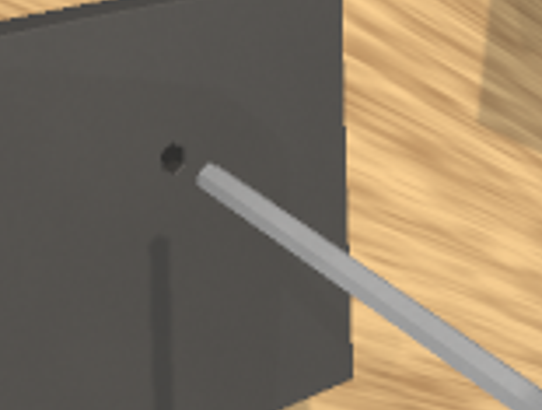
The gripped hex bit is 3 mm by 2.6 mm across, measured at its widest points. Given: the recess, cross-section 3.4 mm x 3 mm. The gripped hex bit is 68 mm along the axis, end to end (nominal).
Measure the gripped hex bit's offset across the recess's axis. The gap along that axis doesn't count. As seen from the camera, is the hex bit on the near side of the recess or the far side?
near
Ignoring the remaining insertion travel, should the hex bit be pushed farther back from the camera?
Yes.
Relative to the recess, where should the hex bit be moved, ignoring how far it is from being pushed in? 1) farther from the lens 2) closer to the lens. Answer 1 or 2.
1
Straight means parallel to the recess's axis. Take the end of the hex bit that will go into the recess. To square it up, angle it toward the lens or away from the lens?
Away from the lens
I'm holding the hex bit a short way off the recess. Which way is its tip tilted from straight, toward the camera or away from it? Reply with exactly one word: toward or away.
toward
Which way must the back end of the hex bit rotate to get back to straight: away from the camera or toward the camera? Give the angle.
Toward the camera, 2°
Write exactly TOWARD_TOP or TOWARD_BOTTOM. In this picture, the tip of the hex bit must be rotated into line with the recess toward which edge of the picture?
TOWARD_BOTTOM
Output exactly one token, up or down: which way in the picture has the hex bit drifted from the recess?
down
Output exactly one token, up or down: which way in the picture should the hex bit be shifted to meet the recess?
up
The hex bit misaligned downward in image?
Yes
